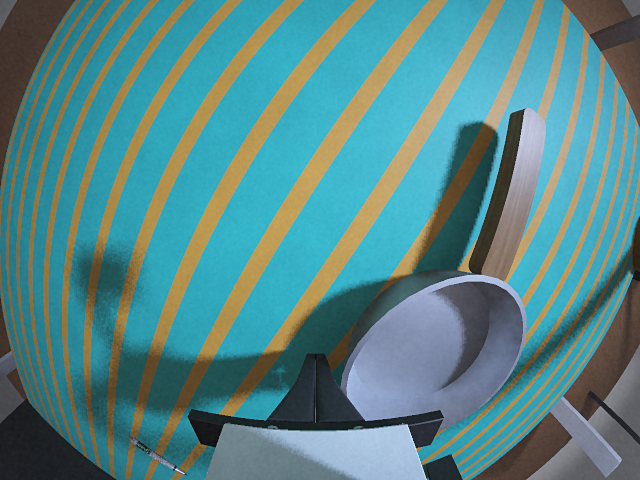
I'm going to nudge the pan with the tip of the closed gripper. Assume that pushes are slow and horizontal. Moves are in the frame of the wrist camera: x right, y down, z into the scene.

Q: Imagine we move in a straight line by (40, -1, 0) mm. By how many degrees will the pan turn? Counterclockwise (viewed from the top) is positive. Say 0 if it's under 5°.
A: 0

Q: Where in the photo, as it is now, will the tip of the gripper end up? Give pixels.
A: (378, 352)
